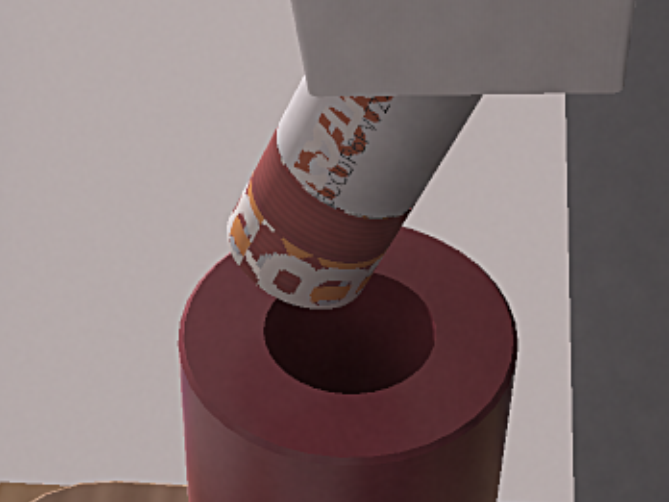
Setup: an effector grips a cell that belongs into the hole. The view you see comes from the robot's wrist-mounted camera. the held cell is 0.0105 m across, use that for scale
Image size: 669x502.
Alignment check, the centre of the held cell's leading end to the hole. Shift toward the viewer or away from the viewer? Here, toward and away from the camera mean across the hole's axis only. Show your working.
Tip at [295, 255], hole at [350, 329]
Gap along the axis ≈ 5.7 mm
Pushed straight in, it lands at [295, 312]
Its miss has a component of 16.6 px away from the viewer
Scale that way ≈ 10.01 px/mm
Offset = 16.6 / 10.01 = 1.7 mm
Final answer: toward
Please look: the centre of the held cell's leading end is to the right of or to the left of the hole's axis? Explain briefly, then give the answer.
Tip at [295, 255], hole at [350, 329]
Gap along the axis ≈ 5.7 mm
Pushed straight in, it lands at [295, 312]
Its miss has a component of 55.3 px to the left
Scale that way ≈ 13.96 px/mm
Offset = 55.3 / 13.96 = 4.0 mm
Final answer: left
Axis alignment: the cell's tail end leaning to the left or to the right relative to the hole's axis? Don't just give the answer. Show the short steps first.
Tip at [295, 255]
10 mm back along its center line: [352, 155]
If it were straight, that would be at [296, 145]
The difference has a component of 56.7 px to the right
At about 15.22 px/mm, that's 56.7 / 15.22 = 3.7 mm
Its tail end leans asin(3.7 / 10) = 22° that way, so its tip points to the left
Final answer: right
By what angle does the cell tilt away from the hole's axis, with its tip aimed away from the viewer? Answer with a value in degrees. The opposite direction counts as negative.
0
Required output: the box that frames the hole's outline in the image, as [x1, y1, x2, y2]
[263, 269, 435, 393]
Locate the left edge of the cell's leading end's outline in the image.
[227, 234]
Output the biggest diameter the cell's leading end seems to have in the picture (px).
144 px
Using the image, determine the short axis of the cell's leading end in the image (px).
93 px
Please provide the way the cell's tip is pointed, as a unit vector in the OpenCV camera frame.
[-0.45, 0.67, 0.59]
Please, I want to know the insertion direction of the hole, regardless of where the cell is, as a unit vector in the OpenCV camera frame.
[-0.08, 0.73, 0.68]
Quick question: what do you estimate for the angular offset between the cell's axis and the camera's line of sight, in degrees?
50 degrees
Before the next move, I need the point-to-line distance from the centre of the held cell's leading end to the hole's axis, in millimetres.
4.3 mm
